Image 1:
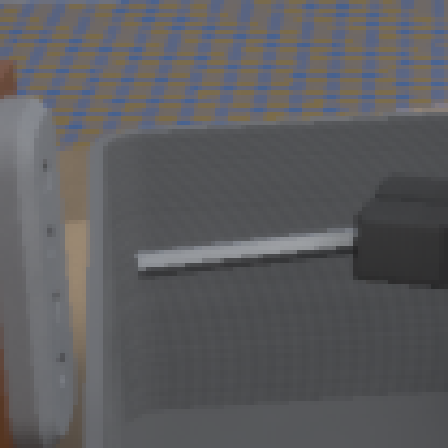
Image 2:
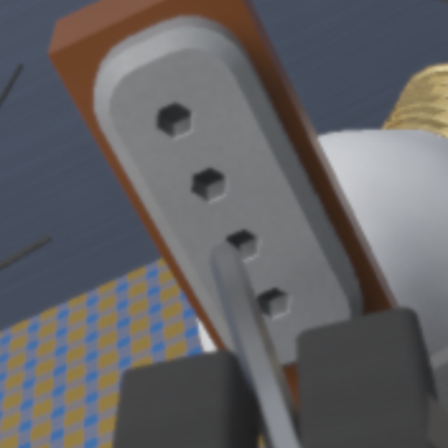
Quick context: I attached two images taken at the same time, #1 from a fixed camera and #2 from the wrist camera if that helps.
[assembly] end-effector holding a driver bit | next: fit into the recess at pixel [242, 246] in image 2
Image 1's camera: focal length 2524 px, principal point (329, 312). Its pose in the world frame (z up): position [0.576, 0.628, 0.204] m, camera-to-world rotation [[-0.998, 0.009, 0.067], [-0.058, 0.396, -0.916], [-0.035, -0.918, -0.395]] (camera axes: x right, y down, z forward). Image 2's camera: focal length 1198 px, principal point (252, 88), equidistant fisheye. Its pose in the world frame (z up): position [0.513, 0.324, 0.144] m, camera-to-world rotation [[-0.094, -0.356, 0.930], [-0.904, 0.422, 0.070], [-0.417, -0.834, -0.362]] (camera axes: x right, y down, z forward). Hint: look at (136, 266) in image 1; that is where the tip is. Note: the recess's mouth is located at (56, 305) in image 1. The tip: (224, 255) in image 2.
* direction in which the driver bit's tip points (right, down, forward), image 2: [-0.15, -0.25, 0.96]

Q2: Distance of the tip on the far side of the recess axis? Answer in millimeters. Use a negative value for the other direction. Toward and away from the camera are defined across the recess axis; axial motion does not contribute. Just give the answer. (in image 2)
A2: -5.0
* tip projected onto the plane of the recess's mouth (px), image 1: (53, 266)
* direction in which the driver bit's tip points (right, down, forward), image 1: [-0.99, 0.11, 0.01]
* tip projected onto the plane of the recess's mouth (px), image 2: (219, 208)

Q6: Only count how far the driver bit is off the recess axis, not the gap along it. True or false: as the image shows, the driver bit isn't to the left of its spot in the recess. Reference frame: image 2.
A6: False

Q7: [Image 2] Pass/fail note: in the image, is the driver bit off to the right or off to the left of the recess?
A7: Off to the left
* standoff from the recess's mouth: 10.5 mm
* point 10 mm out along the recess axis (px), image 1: (136, 305)

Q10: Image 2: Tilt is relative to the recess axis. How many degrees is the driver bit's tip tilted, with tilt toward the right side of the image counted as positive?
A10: -5°

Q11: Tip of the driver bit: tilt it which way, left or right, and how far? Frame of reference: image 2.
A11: 5° to the right

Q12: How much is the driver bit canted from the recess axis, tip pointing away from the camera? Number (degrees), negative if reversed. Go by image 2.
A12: 6
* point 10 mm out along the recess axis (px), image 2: (248, 292)
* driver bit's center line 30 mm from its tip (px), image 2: (271, 399)

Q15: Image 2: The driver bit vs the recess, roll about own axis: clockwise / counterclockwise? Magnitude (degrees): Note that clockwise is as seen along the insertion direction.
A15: clockwise, 8°

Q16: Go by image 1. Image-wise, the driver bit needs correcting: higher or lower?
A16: Lower

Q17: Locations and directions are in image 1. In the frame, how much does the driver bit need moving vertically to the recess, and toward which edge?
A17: 4.9 mm, toward the bottom edge
